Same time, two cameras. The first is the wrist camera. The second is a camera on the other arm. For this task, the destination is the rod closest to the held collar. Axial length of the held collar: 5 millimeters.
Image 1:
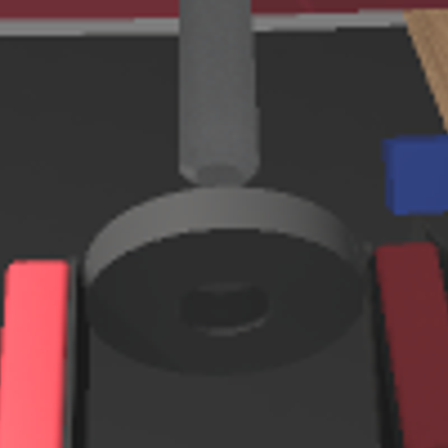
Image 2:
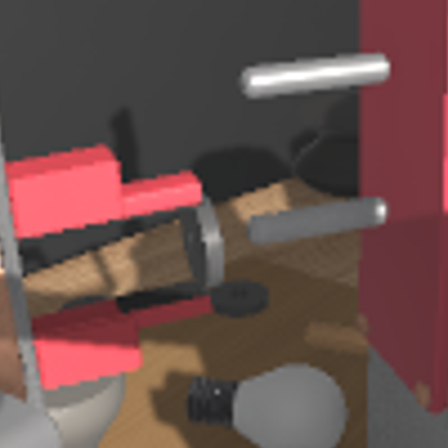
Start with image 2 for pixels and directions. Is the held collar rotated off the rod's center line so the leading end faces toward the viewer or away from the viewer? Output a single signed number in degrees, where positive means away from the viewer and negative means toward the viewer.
-0.1
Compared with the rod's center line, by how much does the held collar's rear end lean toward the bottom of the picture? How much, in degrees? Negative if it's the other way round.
1.7
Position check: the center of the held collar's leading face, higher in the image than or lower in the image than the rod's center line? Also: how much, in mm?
0 mm
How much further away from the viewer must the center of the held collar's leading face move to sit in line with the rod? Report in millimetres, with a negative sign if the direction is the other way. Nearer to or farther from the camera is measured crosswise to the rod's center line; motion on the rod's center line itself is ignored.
0
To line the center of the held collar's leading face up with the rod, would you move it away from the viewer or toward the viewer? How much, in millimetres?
0 mm
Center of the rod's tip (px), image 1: (218, 177)
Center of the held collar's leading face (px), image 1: (222, 267)
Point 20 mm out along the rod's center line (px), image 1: (222, 348)
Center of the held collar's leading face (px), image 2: (210, 238)
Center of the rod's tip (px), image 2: (248, 231)
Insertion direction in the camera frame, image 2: [0.94, -0.19, 0.27]
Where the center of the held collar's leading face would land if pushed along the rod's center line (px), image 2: (248, 232)
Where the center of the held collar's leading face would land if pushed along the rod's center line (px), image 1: (220, 177)
